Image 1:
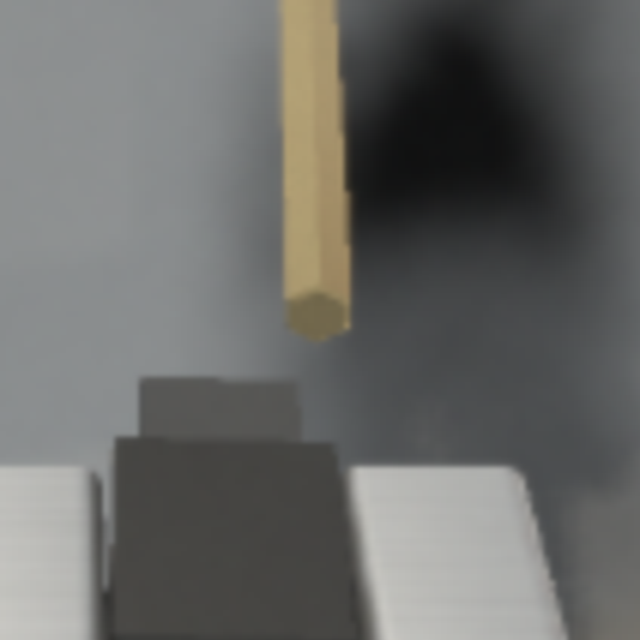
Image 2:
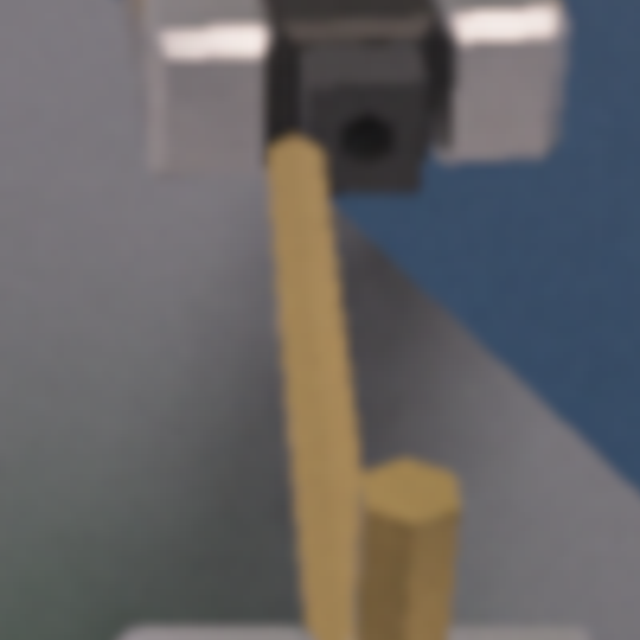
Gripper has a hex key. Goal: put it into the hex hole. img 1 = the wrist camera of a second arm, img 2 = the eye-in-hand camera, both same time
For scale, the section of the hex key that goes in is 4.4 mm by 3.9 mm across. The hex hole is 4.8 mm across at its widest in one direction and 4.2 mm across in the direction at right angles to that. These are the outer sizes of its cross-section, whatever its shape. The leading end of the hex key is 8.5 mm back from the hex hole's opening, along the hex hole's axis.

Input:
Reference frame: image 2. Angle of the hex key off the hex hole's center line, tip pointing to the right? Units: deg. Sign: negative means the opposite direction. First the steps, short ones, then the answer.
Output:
Tip at (293,161)
50 mm back along its center line: (338,597)
If it were straight, that would be at (373,605)
The difference has a component of 32.3 px to the left
At about 17.96 px/mm, that's 32.3 / 17.96 = 1.8 mm
Its tail end leans asin(1.8 / 50) = 2° that way, so its tip points to the right
So: 2

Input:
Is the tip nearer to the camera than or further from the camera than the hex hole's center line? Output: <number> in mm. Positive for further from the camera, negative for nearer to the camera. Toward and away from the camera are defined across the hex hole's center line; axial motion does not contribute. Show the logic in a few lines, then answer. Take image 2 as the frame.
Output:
Image 2: tip at (293,161), hex hole at (366,140)
Image 1: tip at (318,316), hex hole at (214,443)
Let g be the gap along the axis, d the offset away from image 2's camera, and s the offset to the right in image 2
s ≈ -5.5 mm
In image 2 it looks 0.2 mm out along the axis: 0.5 g + 0.87 d + 0.03 s = 0.2
In image 1 it looks 7.4 mm out along the axis: 0.63 g - 0.75 d + 0.21 s = 7.4
Solving: g = 8.4 mm, d = -4.4 mm
So: -4.4
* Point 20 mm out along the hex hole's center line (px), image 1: (206,251)
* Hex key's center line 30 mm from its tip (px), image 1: (309,65)
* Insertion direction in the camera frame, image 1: [-0.04, 0.62, -0.78]
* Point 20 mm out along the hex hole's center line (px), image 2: (398,281)
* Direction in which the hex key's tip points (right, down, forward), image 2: [-0.02, -0.61, 0.79]
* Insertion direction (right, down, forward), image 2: [-0.06, -0.62, 0.78]
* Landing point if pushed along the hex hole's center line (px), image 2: (283,105)
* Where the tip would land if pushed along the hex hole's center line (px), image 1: (327,402)

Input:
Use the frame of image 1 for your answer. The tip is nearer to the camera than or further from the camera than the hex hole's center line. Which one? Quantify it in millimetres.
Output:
Nearer, 2.4 mm
